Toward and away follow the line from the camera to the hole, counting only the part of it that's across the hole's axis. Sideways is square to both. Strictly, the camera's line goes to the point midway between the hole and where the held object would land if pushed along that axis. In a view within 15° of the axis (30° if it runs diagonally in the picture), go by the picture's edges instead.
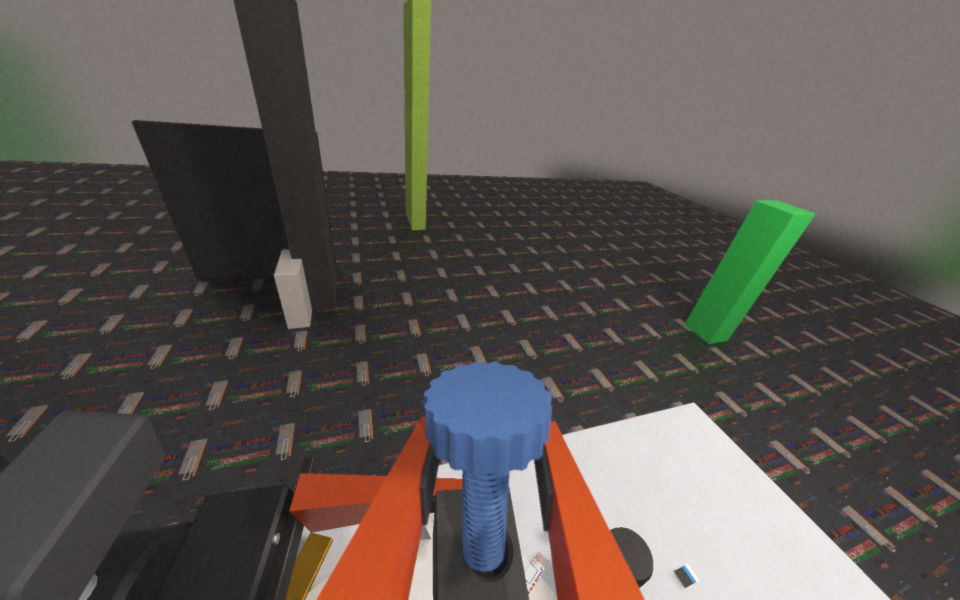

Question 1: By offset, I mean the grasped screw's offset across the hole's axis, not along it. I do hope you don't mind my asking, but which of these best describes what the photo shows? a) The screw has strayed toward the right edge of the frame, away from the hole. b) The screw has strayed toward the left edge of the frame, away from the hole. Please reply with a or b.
b

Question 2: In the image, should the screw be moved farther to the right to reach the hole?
Yes

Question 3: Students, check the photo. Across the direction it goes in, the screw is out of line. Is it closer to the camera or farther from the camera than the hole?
Closer

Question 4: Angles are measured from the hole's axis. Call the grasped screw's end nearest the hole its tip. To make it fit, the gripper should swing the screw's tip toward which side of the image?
Left

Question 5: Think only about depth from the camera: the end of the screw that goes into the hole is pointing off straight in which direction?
Toward the camera
